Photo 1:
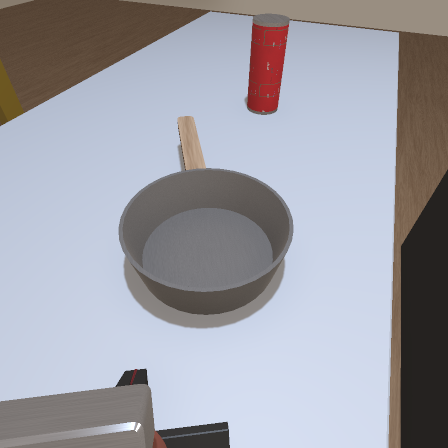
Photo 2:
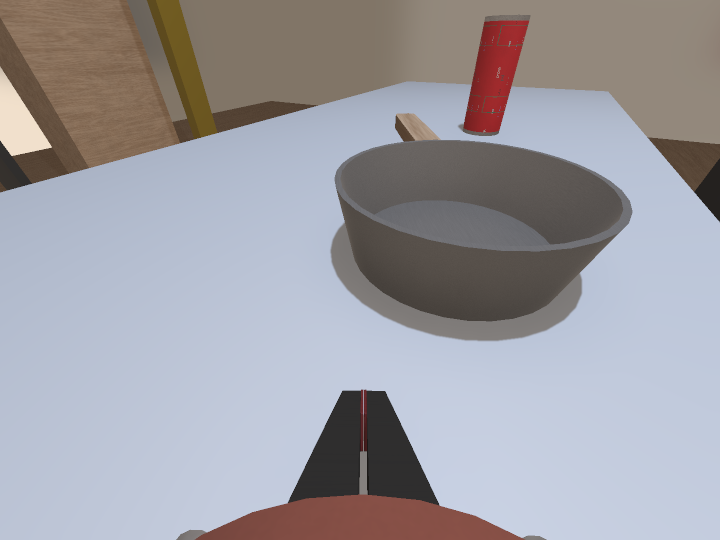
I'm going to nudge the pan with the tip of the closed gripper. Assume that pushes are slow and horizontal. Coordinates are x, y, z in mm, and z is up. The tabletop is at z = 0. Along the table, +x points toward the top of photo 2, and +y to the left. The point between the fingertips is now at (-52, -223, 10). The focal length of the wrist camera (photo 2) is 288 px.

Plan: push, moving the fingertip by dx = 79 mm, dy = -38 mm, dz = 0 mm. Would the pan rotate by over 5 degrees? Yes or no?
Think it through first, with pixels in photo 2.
The push goes from (363, 405) to (428, 267).
In photo 2, it goes mostly up.
The center of mass is at (451, 217). Projected to the push's height, it's at (449, 226).
The push's line passes through the center of mass.
Pushing up, through the center of mass, slides it with almost no turn.
Answer: No
